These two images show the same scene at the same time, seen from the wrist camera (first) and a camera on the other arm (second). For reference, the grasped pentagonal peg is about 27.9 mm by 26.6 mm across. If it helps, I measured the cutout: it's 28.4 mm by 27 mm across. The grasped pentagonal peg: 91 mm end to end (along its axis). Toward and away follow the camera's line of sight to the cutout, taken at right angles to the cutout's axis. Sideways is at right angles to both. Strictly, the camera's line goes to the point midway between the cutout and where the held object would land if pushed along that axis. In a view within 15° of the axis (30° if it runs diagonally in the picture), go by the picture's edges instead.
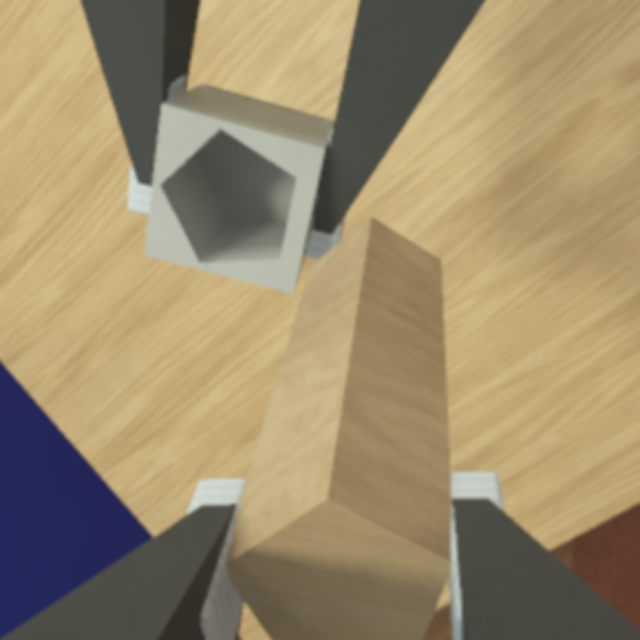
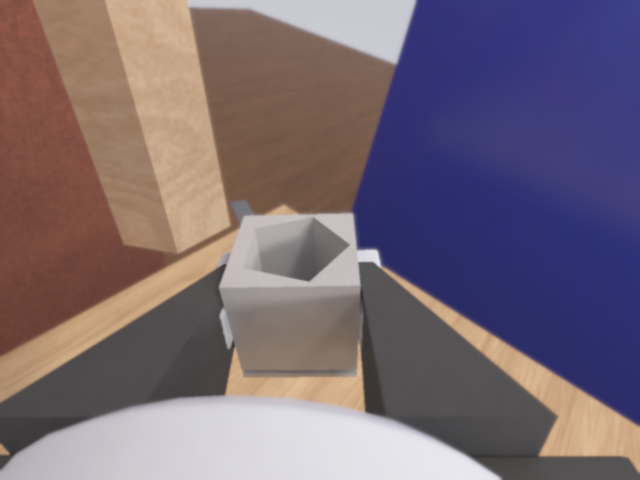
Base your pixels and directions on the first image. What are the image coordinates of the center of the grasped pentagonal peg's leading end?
(376, 283)

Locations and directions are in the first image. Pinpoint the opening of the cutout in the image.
(231, 204)

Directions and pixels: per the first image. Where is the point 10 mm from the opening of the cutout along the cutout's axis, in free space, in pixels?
(221, 216)

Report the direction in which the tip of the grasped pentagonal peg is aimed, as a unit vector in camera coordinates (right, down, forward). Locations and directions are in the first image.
[0.05, -0.57, 0.82]

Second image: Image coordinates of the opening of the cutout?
(294, 245)

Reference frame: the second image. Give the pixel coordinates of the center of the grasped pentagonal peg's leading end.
(179, 227)

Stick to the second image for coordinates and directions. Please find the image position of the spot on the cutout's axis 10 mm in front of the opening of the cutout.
(291, 213)

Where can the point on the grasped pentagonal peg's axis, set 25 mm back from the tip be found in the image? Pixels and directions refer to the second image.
(155, 139)

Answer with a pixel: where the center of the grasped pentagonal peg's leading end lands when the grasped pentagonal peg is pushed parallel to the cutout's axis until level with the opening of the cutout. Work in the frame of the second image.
(180, 231)

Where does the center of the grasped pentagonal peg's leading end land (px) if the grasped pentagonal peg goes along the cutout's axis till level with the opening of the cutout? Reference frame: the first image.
(377, 281)

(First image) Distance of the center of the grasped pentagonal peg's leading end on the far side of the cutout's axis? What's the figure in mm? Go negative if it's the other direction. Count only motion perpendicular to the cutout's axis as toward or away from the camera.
3.3

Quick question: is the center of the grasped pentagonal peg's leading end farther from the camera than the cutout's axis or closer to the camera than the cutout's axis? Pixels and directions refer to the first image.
farther

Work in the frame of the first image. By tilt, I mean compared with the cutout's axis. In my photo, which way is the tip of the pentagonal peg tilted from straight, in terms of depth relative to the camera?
Toward the camera

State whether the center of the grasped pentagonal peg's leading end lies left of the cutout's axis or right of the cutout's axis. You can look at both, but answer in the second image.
left

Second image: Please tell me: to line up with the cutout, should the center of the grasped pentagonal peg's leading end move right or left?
right

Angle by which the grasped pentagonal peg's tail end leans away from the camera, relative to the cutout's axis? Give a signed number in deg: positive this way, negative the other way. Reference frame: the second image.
5

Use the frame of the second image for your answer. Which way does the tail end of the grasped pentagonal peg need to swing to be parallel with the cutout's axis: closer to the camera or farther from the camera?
closer
